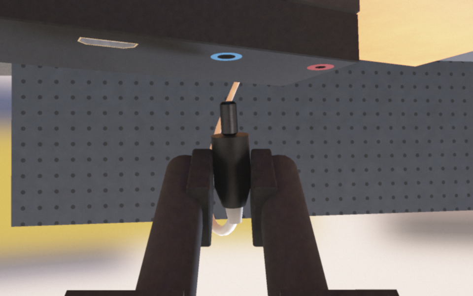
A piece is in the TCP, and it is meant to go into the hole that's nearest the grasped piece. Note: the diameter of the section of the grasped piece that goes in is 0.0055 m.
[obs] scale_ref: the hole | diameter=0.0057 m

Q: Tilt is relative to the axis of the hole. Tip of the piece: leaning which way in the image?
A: Left
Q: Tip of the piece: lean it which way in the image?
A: Right
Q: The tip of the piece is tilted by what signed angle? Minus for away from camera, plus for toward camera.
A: +13°
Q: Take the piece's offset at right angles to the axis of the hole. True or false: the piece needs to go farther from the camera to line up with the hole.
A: False
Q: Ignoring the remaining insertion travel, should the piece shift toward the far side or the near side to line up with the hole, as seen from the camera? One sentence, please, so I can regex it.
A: It should shift toward the near side.
